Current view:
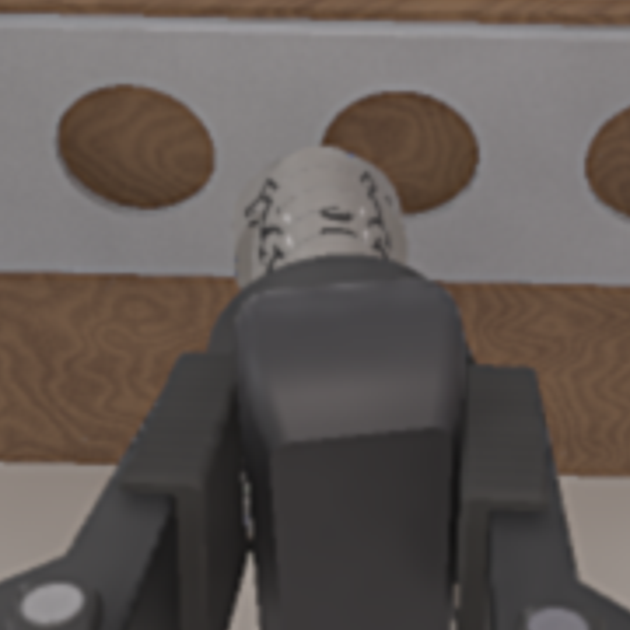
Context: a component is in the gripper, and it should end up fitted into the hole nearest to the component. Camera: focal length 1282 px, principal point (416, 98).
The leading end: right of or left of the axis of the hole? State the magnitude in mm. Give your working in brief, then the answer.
Leading end at (315, 215), hole at (399, 158)
Gap along the axis ≈ 15.0 mm
Pushed straight in, it lands at (324, 156)
Its miss has a component of 75.6 px left
Scale that way ≈ 6.44 px/mm
Offset = 75.6 / 6.44 = 11.7 mm
Answer: 11.7 mm left
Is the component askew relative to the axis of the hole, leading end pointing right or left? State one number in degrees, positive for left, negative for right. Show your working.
Leading end at (315, 215)
50 mm back along its center line: (352, 485)
If it were straight, that would be at (277, 486)
The difference has a component of 74.7 px right
At about 8.88 px/mm, that's 74.7 / 8.88 = 8.4 mm
Its tail end leans asin(8.4 / 50) = 10° that way, so its leading end points left
Answer: 10
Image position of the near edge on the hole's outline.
(407, 90)
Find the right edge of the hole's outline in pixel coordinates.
(479, 166)
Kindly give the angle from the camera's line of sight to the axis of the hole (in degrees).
35
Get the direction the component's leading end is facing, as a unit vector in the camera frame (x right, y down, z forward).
[-0.15, -0.54, 0.83]
